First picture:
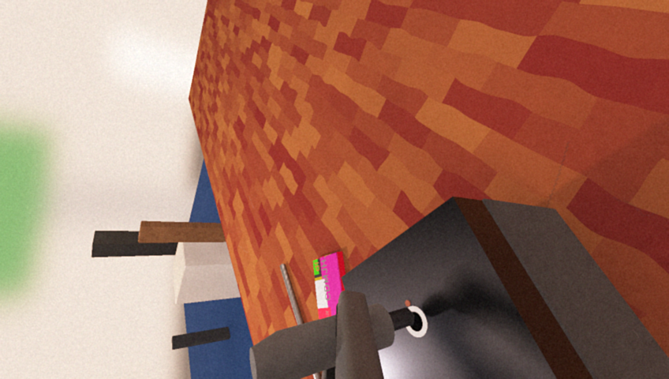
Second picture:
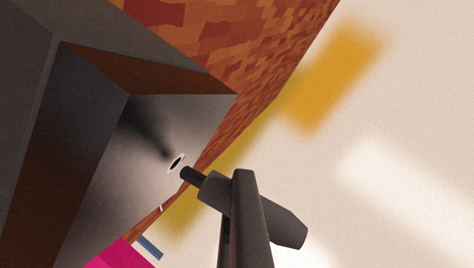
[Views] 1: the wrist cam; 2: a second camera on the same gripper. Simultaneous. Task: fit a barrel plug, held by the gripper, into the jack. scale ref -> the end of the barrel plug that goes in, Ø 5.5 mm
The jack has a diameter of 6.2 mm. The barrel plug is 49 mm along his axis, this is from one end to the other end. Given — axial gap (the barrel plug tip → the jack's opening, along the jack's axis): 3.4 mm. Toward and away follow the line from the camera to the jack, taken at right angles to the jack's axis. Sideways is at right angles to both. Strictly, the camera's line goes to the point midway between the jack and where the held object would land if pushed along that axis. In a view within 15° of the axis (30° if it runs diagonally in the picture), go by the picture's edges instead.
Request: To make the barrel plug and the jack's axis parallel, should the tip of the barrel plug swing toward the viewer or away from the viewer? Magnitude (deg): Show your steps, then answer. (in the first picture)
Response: If it were straight, the barrel plug would be seen about 43° from end-on
It's seen about 54° from end-on
Its back end leans 54 - 43 = 11° away from the viewer, so its tip points toward the viewer
Answer: Away, 11 degrees

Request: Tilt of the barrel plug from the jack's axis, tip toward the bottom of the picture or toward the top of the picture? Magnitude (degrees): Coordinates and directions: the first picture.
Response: Up, 4 degrees

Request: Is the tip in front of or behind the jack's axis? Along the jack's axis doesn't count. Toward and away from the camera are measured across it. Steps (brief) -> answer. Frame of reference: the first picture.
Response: The first picture: tip at (410, 315), jack at (415, 321)
The second picture: tip at (182, 170), jack at (175, 163)
Let g be the gap along the axis, d the offset away from the first picture's camera, and s the offset downward in the first picture
s ≈ -1.9 mm
In the first picture it looks 1.0 mm out along the axis: 0.67 g + 0.74 d + 0.01 s = 1.0
In the second picture it looks 3.9 mm out along the axis: 0.97 g - 0.12 d - 0.23 s = 3.9
Solving: g = 3.4 mm, d = -1.7 mm
Answer: In front
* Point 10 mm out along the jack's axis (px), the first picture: (393, 326)
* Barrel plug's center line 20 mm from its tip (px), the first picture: (356, 332)
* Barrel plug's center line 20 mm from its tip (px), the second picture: (227, 196)
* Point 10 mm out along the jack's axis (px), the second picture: (195, 179)
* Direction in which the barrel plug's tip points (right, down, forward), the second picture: [-0.88, -0.42, 0.22]
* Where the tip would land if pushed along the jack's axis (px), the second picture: (175, 165)
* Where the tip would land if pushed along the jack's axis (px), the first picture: (417, 314)

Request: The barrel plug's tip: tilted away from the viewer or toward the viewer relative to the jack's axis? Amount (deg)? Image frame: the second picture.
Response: Away, 8 degrees

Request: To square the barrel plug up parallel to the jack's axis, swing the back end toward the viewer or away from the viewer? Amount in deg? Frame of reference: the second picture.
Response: Away, 8 degrees
